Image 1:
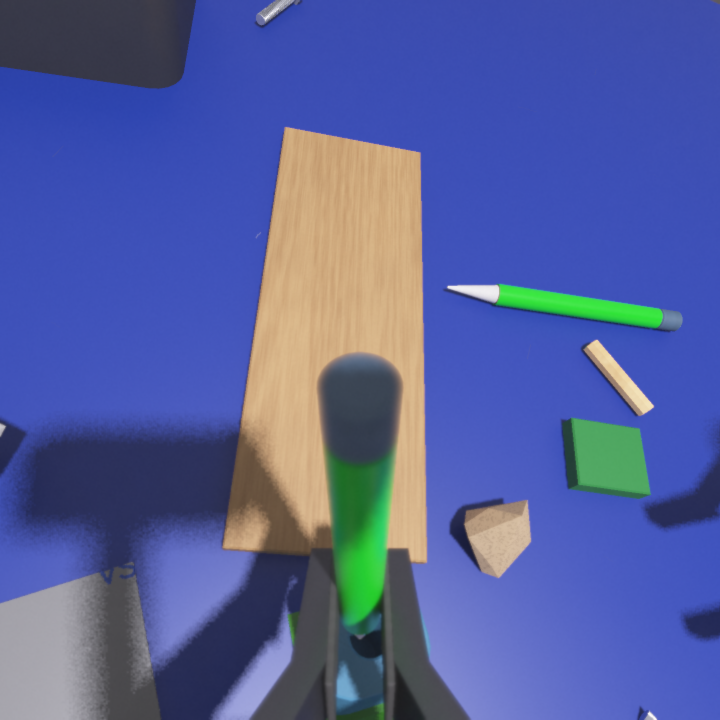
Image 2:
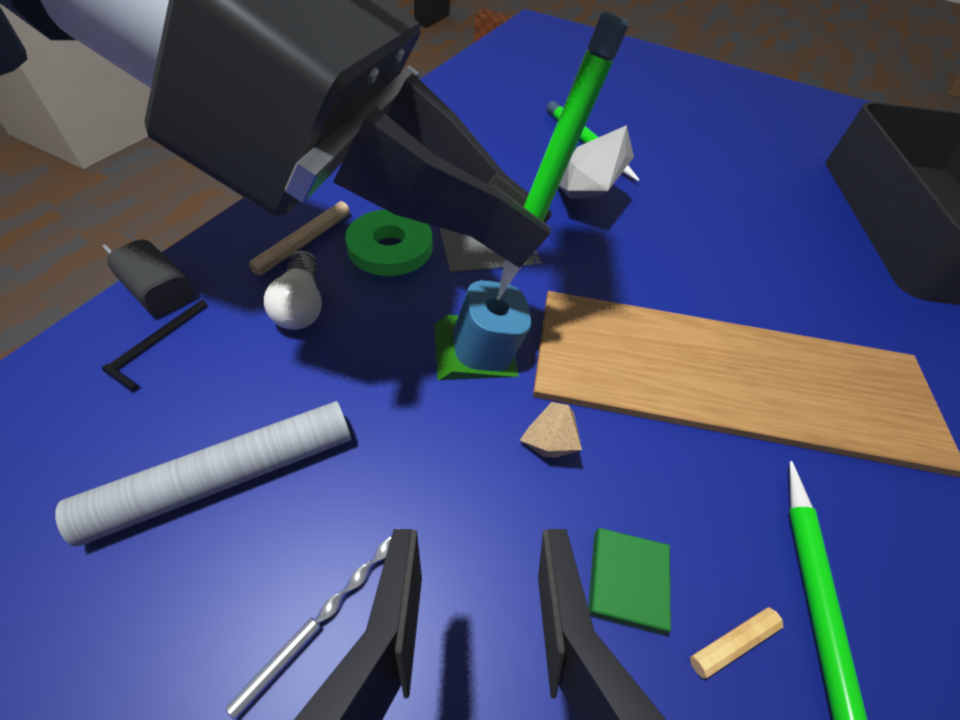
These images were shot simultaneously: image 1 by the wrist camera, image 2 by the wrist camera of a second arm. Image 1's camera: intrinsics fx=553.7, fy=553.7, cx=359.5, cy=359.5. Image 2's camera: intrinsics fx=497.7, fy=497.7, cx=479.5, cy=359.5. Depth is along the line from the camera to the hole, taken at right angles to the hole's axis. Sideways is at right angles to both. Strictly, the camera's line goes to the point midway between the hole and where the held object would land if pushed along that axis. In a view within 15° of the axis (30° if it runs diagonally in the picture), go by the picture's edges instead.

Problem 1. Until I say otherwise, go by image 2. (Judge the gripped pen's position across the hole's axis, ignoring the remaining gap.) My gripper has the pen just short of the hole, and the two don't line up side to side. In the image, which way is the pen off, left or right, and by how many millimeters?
Left, 1.2 mm

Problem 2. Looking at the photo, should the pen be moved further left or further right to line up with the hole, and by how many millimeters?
Further right, 1.2 mm

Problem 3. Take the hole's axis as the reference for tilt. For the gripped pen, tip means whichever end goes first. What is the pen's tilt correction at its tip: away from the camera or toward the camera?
The tip needs 8.1° away from the camera.

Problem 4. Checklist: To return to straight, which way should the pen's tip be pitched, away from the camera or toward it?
The tip should be pitched 8.1° away from the camera.

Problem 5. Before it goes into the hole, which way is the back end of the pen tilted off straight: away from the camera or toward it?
The back end is tilted 8.1° away from the camera.

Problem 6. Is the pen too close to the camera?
No.
